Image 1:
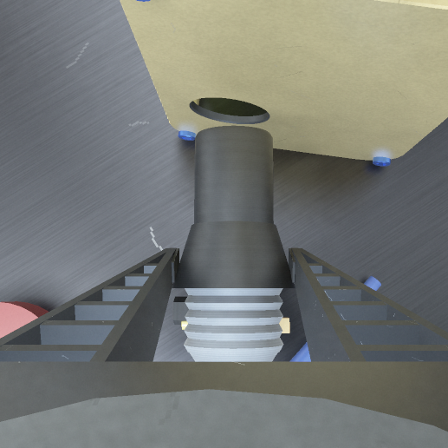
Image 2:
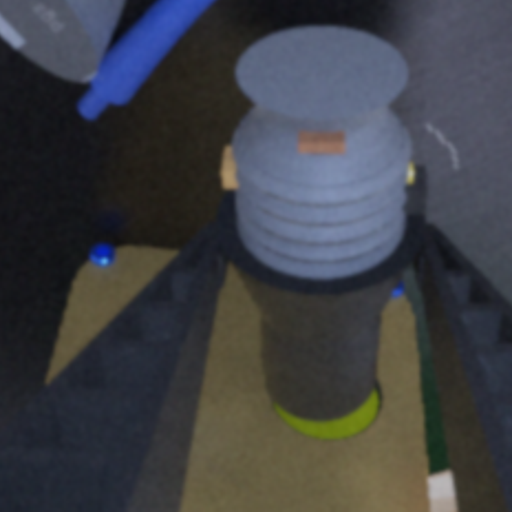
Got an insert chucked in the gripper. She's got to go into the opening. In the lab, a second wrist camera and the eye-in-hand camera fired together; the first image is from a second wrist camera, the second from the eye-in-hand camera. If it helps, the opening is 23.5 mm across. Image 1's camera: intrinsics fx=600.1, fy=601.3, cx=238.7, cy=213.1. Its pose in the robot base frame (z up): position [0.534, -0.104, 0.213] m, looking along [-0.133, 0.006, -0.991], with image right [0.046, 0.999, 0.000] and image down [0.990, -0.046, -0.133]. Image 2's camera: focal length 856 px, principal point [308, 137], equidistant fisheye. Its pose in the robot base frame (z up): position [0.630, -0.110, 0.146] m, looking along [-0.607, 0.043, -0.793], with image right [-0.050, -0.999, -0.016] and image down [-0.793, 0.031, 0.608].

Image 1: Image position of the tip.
[233, 135]
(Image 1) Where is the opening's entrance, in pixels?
[229, 111]
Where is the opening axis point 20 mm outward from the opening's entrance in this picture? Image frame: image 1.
[220, 176]
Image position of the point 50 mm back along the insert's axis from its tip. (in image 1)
[233, 306]
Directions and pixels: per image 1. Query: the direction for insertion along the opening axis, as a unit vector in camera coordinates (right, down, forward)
[0.13, -0.98, 0.13]
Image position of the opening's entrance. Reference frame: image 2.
[326, 391]
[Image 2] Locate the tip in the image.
[319, 378]
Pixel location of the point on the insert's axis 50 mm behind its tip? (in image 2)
[321, 193]
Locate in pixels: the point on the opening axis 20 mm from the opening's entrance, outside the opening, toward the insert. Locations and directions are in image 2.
[340, 333]
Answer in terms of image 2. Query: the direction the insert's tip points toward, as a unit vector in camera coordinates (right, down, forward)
[0.00, 0.80, 0.60]
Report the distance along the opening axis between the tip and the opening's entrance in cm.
0.78 cm
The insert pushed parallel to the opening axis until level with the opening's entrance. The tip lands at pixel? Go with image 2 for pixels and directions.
[314, 399]
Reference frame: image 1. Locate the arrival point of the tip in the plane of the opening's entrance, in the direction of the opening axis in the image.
[237, 110]
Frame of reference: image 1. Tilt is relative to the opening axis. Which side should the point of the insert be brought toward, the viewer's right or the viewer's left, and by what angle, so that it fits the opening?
The viewer's right, 8°
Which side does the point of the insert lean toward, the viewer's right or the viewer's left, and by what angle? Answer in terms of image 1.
The viewer's left, 8°
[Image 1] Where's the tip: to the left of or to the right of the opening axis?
Right
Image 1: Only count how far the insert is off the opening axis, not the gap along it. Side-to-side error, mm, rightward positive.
2.3 mm
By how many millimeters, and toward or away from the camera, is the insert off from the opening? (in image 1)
2.4 mm toward the camera.
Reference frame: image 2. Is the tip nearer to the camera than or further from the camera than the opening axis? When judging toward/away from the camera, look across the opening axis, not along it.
Nearer
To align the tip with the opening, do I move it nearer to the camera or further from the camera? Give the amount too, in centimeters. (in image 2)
Further, 0.27 cm
